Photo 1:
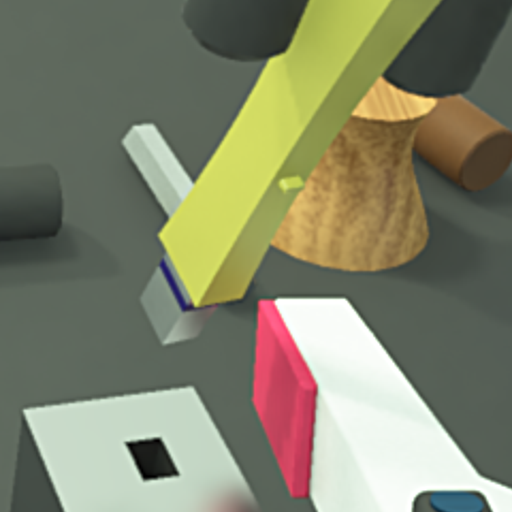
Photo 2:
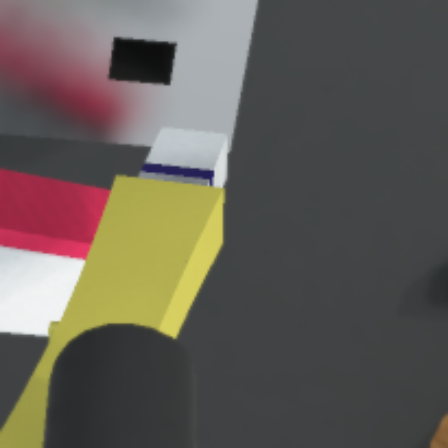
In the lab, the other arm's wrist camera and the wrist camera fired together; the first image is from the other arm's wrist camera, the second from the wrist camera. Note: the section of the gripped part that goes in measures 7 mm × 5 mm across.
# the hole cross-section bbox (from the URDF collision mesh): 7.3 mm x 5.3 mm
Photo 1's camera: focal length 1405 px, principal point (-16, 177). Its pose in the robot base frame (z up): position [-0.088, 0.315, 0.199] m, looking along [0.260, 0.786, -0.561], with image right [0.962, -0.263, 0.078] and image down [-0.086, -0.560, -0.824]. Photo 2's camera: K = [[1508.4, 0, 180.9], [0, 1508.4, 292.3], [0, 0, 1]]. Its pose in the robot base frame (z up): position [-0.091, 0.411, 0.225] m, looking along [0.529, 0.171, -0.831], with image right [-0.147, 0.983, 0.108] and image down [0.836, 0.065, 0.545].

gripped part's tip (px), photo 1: (167, 319)
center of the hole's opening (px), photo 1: (152, 458)
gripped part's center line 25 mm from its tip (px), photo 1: (240, 200)
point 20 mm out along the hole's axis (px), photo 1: (175, 344)
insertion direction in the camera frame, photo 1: [-0.08, 0.82, 0.56]
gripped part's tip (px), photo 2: (195, 150)
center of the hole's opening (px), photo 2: (142, 61)
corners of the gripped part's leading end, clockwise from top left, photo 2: (162, 126), (228, 133), (227, 175), (162, 167)
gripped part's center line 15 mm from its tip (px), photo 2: (162, 226)
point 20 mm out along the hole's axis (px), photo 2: (158, 141)
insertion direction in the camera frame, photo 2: [-0.11, -0.55, 0.83]
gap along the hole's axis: 21 mm
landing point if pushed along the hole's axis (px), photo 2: (174, 65)
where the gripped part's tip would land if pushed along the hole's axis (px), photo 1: (143, 438)
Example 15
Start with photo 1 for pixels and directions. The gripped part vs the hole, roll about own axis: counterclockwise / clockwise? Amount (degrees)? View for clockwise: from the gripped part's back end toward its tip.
counterclockwise, 8 degrees
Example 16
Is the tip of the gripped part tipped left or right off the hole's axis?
left
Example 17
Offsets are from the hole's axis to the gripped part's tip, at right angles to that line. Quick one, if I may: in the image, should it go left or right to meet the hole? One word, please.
right
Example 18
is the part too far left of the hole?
yes
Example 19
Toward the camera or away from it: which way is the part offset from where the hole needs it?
Away
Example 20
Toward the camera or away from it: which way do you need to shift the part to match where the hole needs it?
Toward
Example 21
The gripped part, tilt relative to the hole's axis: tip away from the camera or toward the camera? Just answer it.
away
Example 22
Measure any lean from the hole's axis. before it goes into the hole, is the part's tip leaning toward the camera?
no
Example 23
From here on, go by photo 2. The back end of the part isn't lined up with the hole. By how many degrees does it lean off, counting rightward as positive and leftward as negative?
-19°
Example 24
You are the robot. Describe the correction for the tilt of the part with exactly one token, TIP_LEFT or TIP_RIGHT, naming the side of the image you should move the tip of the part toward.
TIP_LEFT
